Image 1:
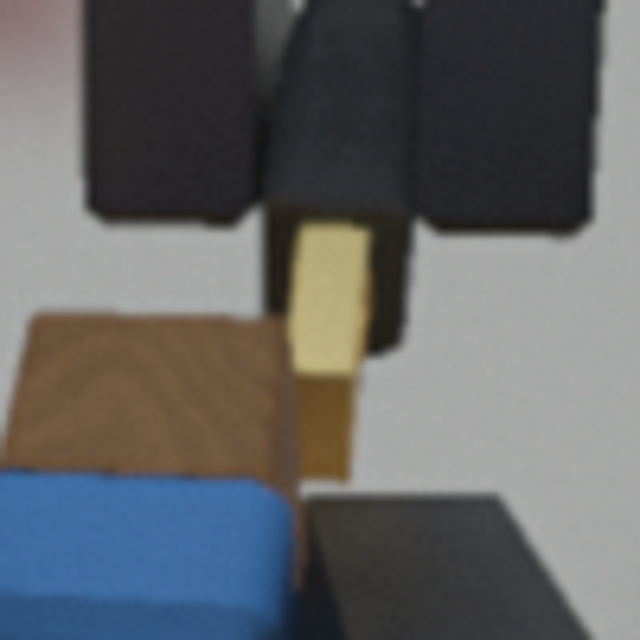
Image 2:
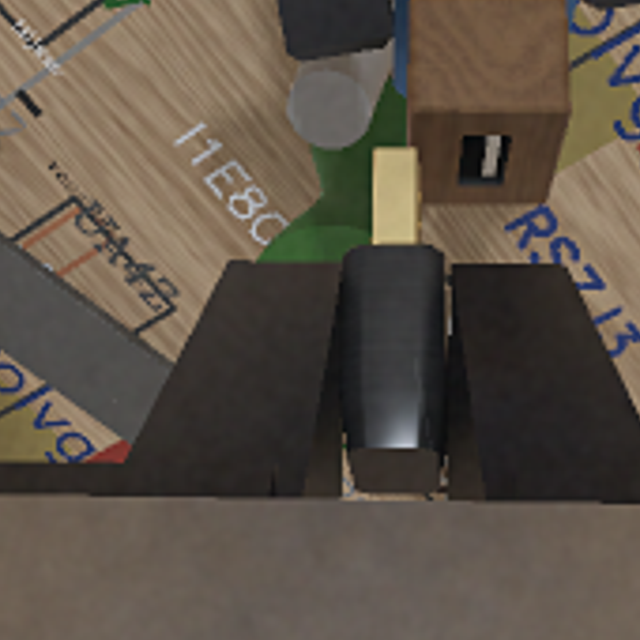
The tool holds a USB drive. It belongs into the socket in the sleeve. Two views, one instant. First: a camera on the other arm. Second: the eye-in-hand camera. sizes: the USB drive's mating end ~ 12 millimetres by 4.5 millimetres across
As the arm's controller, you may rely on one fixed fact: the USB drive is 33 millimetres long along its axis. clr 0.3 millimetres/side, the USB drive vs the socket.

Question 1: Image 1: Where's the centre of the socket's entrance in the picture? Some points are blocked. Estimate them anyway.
(174, 440)
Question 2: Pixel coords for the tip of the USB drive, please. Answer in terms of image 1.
(317, 431)
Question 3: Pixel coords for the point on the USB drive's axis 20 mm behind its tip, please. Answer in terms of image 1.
(344, 193)
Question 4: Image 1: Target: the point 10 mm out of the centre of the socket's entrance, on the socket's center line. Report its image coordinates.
(193, 328)
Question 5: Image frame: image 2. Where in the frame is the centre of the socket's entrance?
(483, 162)
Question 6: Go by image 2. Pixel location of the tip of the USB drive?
(398, 177)
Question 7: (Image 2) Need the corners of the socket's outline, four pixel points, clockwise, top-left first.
(462, 135), (512, 135), (502, 186), (456, 186)
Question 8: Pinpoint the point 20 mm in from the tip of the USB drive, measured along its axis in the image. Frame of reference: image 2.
(396, 351)
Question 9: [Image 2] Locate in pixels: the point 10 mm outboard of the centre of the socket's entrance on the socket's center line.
(485, 250)
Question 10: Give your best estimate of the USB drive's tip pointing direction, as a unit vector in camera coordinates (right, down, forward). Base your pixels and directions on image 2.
[0.02, -0.90, 0.43]
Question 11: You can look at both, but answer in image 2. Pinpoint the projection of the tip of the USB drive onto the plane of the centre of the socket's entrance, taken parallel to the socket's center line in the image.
(398, 163)
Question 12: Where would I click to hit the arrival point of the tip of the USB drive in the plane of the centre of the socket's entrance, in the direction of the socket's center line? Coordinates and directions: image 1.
(315, 450)
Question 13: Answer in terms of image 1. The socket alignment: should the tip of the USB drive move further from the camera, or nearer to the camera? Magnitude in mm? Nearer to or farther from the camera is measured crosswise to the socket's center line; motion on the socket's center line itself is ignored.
1.0 mm further
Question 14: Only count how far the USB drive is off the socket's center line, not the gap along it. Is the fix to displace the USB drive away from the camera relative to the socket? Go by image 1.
Yes
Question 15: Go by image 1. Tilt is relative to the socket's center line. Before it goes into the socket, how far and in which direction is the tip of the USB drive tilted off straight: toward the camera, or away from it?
6° away from the camera
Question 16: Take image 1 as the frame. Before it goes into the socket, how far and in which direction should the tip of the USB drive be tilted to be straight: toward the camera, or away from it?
6° toward the camera
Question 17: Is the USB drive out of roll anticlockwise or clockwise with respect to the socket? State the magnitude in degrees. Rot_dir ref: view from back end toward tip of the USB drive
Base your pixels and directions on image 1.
3° anticlockwise
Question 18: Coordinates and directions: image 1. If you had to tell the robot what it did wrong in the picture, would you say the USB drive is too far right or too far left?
I'd say it's too far right.
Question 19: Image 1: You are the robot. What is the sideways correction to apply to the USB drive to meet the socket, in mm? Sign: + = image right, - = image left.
-8.9 mm
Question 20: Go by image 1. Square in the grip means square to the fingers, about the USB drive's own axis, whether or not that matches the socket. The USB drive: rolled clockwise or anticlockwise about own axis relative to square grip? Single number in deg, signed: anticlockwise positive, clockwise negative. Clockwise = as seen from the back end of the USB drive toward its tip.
3
